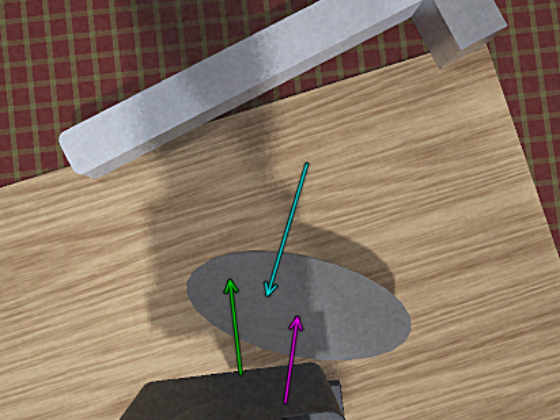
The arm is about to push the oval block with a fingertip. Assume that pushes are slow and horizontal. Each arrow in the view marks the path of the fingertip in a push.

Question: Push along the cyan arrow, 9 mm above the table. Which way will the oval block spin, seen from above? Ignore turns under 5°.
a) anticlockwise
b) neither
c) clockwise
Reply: a
